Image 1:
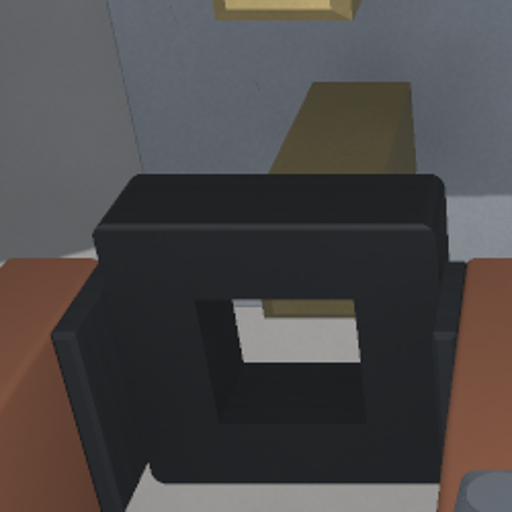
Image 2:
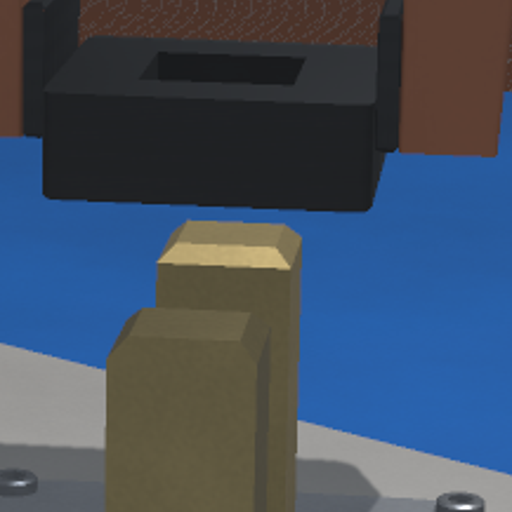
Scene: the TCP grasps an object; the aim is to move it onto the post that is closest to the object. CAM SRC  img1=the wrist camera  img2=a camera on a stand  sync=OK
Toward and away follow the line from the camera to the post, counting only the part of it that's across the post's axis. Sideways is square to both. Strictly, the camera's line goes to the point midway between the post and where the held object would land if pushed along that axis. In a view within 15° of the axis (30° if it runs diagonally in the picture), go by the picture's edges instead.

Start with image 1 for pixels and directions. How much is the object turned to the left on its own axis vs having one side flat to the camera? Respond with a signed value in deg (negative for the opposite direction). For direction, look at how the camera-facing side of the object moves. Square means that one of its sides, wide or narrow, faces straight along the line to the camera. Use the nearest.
22

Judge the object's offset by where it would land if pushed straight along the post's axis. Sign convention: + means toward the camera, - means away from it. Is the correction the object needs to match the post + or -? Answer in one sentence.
The correction is -.

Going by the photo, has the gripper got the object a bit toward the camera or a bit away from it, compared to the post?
A bit toward the camera, 6.2 mm.
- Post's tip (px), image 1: (313, 276)
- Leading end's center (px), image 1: (304, 305)
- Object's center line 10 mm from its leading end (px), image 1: (286, 357)
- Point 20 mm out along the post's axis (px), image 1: (280, 369)
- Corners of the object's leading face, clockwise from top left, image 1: (126, 172), (444, 172), (458, 421), (182, 421)
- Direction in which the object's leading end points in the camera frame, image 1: [0.00, -0.52, 0.85]
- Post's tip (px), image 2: (190, 323)
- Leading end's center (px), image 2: (222, 171)
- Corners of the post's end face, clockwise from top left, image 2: (142, 307), (251, 312), (240, 341), (128, 335)
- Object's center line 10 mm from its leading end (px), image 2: (223, 79)
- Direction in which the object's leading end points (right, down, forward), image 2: [-0.02, 0.97, 0.22]
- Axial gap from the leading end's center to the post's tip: 15.5 mm
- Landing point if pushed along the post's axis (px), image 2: (219, 311)
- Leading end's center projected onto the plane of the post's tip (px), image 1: (327, 238)
